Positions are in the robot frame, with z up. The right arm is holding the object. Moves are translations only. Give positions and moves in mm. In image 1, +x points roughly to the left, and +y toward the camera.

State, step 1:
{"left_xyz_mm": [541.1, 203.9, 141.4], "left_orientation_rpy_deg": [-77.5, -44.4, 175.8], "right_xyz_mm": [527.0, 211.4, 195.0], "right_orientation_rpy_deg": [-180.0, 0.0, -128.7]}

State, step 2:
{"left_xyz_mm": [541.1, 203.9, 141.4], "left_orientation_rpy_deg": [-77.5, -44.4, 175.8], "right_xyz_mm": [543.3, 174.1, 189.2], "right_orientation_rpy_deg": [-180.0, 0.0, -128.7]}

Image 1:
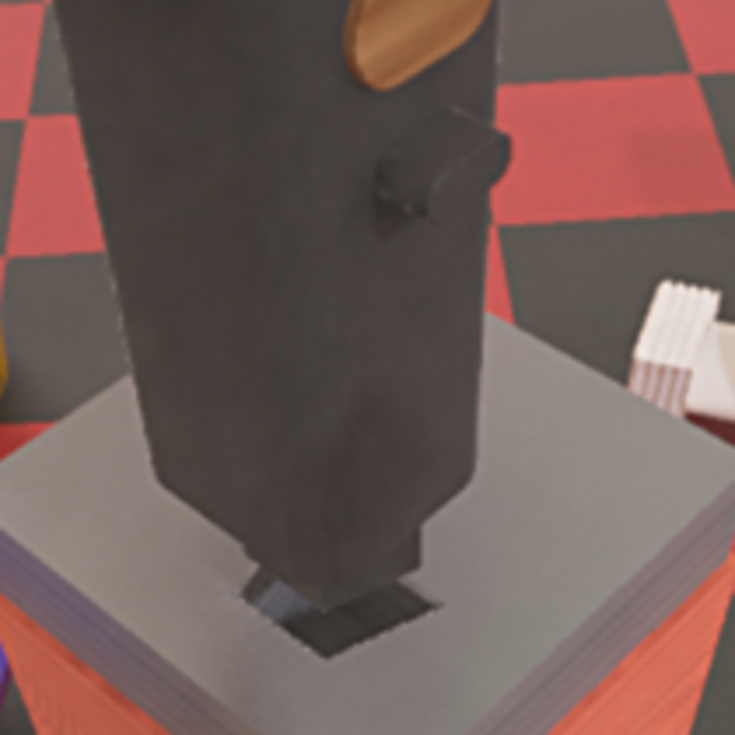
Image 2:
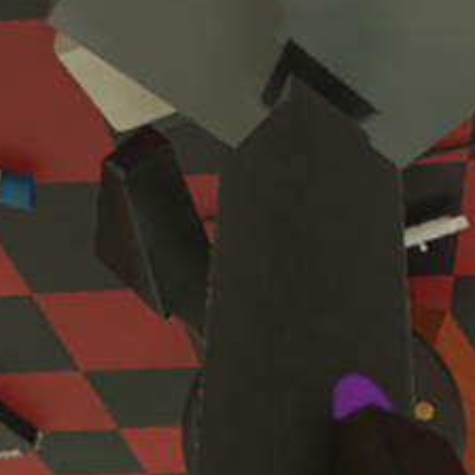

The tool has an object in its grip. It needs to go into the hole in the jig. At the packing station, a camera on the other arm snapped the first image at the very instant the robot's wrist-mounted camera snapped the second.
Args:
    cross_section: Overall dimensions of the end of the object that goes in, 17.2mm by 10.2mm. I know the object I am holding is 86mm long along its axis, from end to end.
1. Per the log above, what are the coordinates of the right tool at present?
[543.3, 174.1, 189.2]

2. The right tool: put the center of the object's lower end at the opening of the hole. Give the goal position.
[543.3, 174.1, 184.4]
